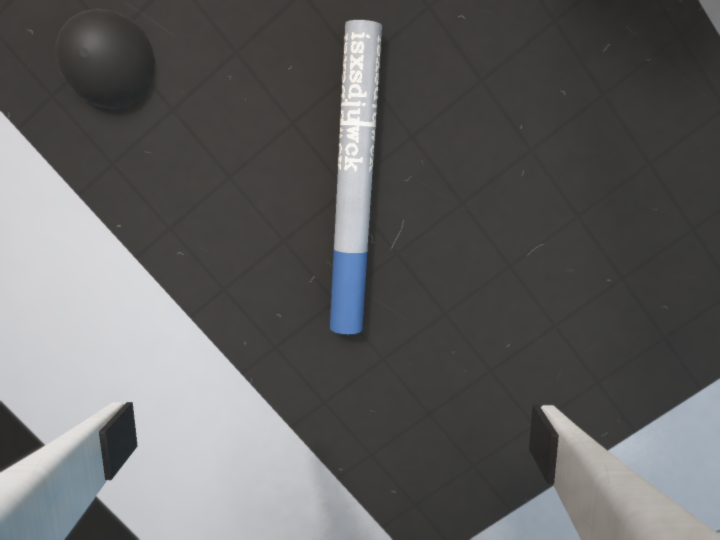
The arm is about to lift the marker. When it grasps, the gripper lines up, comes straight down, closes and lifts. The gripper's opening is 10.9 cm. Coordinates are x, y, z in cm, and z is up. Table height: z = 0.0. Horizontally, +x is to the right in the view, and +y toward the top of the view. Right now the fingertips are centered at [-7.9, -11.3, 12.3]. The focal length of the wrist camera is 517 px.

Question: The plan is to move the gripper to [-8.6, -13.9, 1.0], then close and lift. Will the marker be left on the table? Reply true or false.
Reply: true
